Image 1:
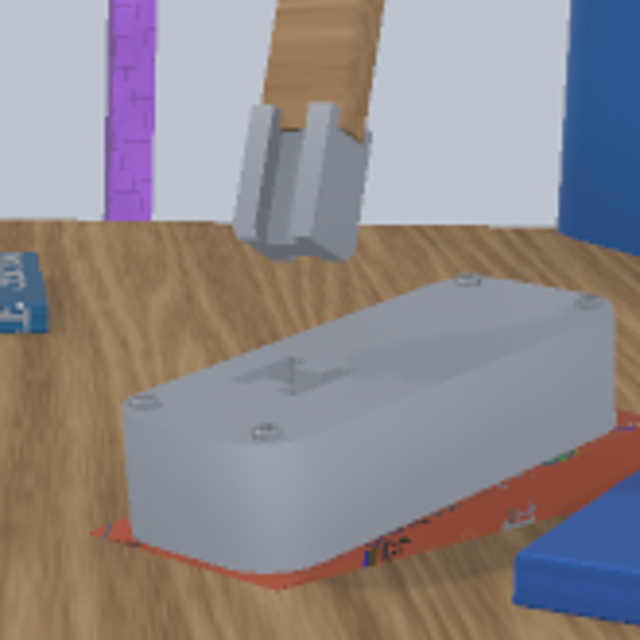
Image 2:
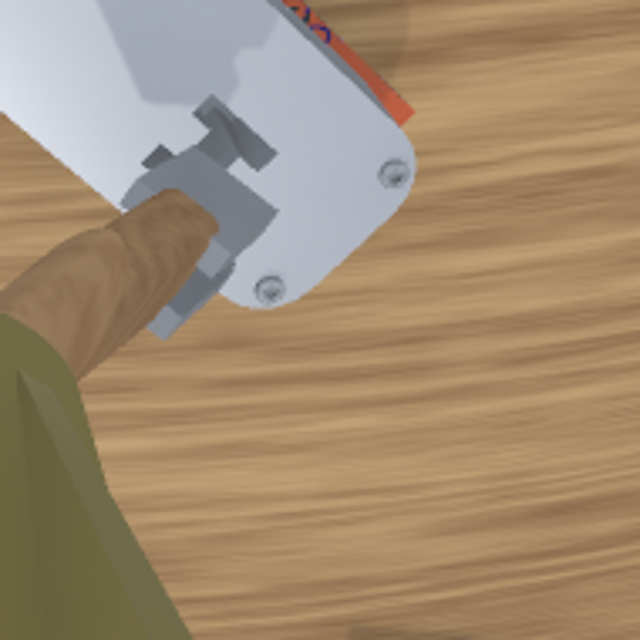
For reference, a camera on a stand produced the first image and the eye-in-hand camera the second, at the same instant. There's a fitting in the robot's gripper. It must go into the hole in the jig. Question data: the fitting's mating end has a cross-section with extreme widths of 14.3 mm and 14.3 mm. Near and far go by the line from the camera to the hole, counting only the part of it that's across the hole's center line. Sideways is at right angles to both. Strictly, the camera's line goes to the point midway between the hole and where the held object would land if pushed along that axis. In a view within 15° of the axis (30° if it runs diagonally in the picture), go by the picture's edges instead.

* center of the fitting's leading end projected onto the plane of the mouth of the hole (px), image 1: (299, 368)
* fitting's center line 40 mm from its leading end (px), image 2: (86, 307)
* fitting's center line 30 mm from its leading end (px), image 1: (320, 69)
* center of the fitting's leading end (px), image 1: (292, 250)
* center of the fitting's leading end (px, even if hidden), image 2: (209, 216)

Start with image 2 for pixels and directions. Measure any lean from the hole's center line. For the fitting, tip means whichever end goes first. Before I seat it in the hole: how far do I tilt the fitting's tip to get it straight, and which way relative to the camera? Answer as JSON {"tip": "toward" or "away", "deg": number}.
{"tip": "toward", "deg": 25}

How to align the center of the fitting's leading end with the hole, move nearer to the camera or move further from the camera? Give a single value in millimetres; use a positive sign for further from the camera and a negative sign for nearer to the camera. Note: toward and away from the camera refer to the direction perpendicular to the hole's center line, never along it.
3

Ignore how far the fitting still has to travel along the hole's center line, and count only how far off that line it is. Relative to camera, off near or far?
Near
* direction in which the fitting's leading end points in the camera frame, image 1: [-0.17, 0.97, -0.19]
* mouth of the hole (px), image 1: (292, 375)

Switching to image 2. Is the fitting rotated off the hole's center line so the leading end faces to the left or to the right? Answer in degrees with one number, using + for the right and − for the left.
22

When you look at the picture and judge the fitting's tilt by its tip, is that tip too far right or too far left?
The tip is too far right.
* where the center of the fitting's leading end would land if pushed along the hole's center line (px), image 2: (184, 152)

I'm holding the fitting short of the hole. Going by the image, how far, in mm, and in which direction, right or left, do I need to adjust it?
3 mm, right

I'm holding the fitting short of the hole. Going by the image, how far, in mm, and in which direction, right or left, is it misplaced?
3 mm, left
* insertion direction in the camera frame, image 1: [0.09, 0.94, 0.32]
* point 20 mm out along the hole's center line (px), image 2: (238, 224)
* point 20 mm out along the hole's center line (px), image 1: (285, 253)
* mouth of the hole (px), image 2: (210, 158)

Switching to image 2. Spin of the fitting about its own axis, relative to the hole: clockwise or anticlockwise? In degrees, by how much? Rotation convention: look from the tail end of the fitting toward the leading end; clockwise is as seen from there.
anticlockwise, 13°

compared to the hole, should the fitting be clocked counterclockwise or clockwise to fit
clockwise

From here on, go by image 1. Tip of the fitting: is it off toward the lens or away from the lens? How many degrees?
Toward the lens, 31°
